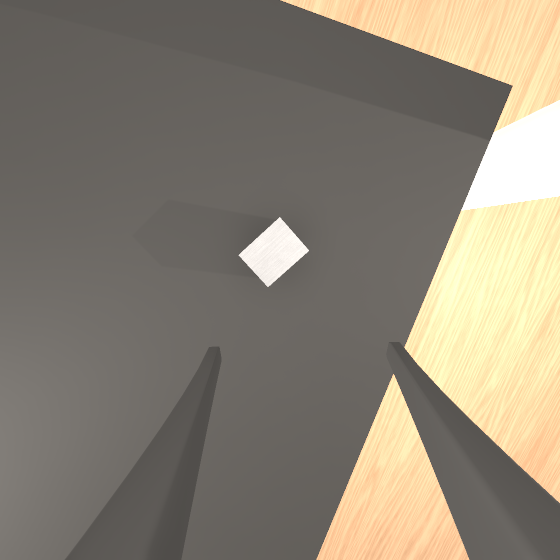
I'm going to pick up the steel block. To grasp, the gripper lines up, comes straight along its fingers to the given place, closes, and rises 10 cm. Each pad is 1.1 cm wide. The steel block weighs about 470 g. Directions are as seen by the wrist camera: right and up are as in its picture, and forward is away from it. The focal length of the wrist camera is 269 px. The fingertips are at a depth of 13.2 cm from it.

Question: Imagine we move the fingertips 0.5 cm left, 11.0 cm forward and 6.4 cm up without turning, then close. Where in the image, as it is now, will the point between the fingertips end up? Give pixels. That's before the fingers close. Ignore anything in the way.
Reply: [287, 247]

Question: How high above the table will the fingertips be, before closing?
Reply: 0.7 cm

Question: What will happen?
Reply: It's held firmly, and lifts cleanly.

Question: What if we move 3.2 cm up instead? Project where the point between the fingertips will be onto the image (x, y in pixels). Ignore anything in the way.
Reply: [303, 286]

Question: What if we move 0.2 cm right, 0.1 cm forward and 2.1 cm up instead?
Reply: [308, 307]

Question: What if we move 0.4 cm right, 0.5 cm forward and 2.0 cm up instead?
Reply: [310, 309]

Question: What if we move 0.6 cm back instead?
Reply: [304, 354]
